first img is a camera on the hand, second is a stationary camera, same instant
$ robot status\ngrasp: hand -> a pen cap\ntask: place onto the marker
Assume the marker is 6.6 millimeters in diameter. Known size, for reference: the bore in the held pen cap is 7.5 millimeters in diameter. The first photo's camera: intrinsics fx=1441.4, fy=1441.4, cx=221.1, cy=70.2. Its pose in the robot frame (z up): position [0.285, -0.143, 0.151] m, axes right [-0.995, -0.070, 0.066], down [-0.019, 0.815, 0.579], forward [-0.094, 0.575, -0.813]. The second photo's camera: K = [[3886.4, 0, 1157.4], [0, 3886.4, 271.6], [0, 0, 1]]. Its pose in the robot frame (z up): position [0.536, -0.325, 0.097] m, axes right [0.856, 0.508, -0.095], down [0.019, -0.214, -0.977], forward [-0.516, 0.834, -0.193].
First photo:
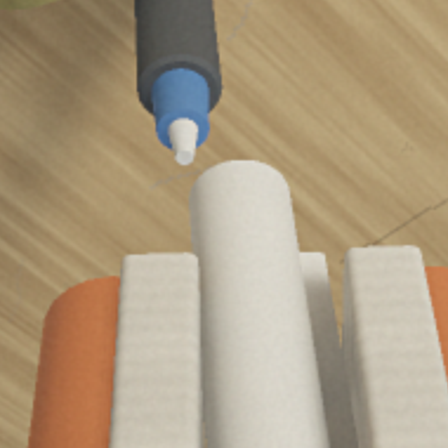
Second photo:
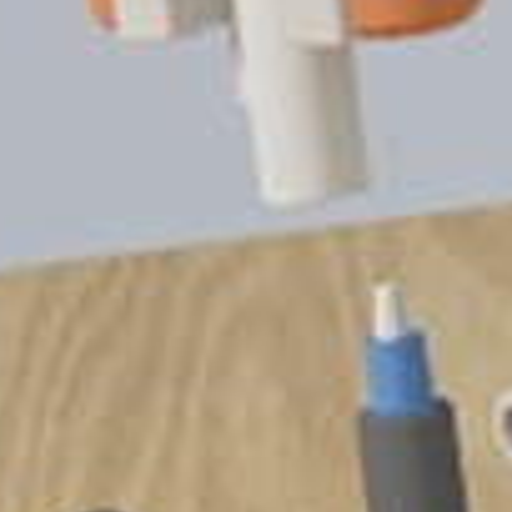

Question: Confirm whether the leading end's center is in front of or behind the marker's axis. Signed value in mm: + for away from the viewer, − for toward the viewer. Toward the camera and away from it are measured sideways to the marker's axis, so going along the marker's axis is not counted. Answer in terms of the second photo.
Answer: 1.6
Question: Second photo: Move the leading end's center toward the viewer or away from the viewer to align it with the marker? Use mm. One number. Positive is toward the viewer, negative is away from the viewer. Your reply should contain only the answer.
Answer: 1.6
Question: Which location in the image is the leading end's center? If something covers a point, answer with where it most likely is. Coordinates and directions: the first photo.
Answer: [239, 197]
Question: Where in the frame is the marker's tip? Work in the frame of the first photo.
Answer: [184, 157]
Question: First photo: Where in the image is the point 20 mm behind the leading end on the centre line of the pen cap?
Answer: [255, 339]
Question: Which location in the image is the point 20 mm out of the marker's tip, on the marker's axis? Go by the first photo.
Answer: [193, 285]
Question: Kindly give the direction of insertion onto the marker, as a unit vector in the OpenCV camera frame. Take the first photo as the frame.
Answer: [-0.07, -0.58, 0.81]
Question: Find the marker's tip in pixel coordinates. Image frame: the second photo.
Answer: [387, 286]
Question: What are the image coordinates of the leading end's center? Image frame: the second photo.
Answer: [317, 195]
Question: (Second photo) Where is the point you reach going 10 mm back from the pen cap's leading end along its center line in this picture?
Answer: [304, 94]
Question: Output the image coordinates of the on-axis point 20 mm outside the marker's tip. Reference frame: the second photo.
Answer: [360, 86]
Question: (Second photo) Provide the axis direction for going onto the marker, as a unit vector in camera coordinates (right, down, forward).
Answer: [0.09, 0.98, 0.19]
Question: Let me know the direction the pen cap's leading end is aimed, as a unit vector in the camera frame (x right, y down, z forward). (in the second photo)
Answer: [0.09, 0.98, 0.19]
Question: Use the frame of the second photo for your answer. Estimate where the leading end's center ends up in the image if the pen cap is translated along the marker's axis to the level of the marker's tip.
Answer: [330, 291]
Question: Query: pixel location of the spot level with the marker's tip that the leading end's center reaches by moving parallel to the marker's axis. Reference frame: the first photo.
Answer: [232, 139]
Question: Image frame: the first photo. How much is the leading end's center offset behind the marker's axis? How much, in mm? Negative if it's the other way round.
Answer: -1.9
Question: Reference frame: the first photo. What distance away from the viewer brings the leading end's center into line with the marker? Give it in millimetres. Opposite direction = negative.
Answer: 1.9
